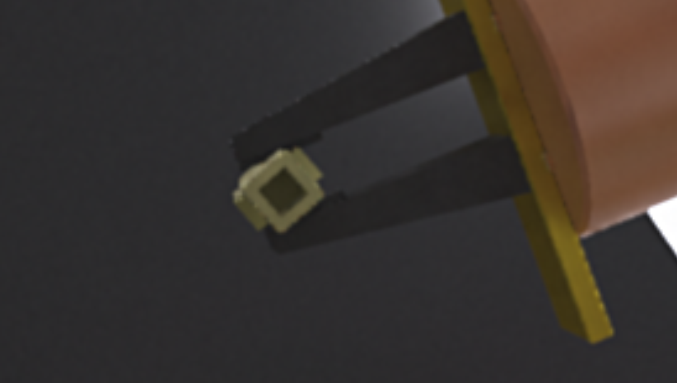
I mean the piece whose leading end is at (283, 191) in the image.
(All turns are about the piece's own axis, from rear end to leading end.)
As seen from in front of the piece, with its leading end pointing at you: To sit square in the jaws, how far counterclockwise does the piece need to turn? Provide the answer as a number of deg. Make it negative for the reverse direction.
-19
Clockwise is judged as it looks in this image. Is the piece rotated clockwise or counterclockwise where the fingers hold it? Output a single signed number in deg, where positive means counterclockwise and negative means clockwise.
19
